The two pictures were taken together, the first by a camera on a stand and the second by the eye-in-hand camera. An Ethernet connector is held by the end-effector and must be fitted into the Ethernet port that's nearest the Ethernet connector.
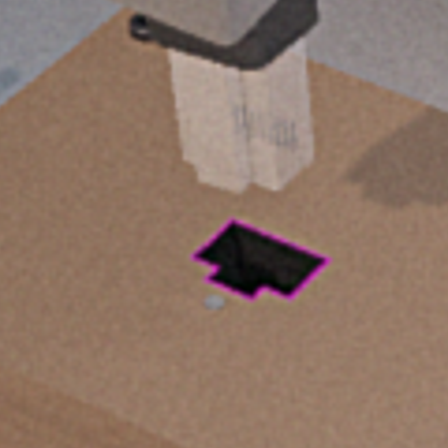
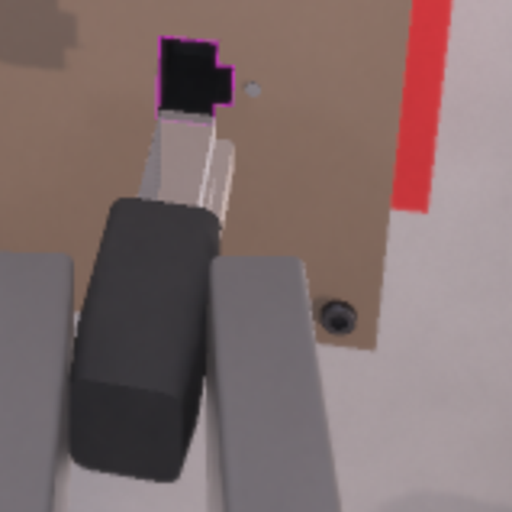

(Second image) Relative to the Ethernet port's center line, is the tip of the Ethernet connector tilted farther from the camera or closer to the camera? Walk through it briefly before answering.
If it were straight, the Ethernet connector would be seen about 38° from end-on
It's seen about 43° from end-on
Its back end leans 43 - 38 = 5° farther from the camera, so its tip points closer to the camera
Answer: closer

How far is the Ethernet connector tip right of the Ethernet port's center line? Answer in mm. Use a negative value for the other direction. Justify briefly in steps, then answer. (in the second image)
Tip at (187, 150), Ethernet port at (187, 81)
Gap along the axis ≈ 14.4 mm
Pushed straight in, it lands at (200, 78)
Its miss has a component of 12.5 px right
Scale that way ≈ 7.69 px/mm
Offset = 12.5 / 7.69 = 1.6 mm
Answer: +1.6

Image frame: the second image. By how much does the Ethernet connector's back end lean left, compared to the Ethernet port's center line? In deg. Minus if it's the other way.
+2
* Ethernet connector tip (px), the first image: (249, 161)
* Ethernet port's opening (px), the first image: (260, 258)
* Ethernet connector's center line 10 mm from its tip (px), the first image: (239, 76)
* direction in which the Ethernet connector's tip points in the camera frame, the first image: [0.01, 0.74, 0.67]
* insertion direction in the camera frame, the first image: [-0.04, 0.69, 0.73]
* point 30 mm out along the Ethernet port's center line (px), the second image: (155, 245)
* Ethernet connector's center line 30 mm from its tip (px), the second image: (139, 365)
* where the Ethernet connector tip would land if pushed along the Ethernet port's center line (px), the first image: (256, 269)

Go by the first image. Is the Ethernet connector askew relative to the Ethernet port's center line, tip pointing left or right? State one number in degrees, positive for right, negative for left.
+2
